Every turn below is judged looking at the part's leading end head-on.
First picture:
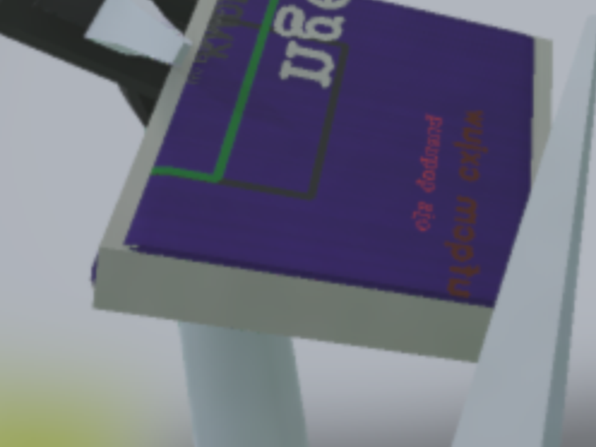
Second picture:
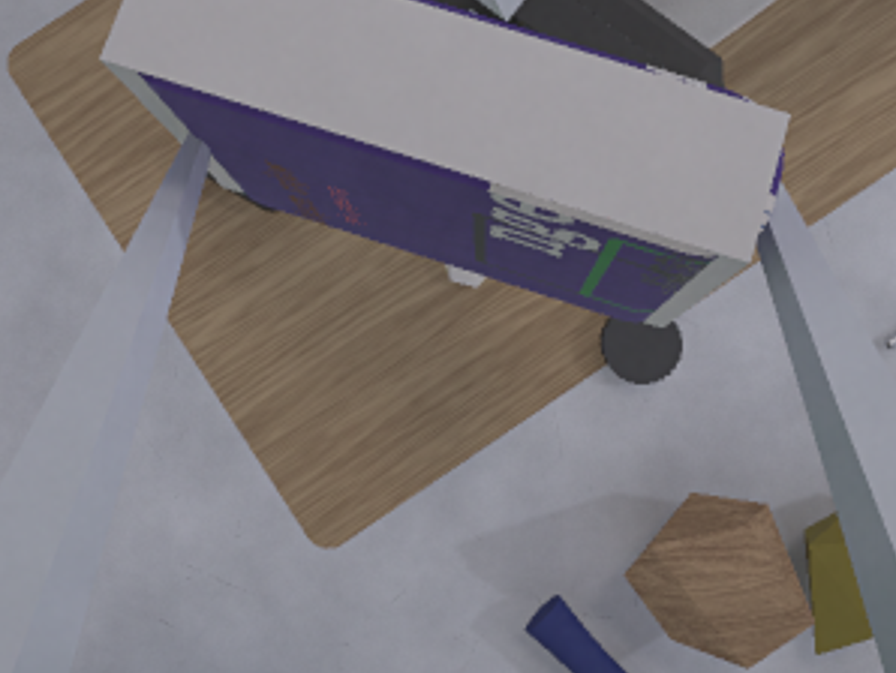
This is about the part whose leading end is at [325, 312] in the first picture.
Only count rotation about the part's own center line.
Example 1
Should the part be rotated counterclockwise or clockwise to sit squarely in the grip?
clockwise

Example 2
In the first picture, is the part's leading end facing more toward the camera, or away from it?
toward
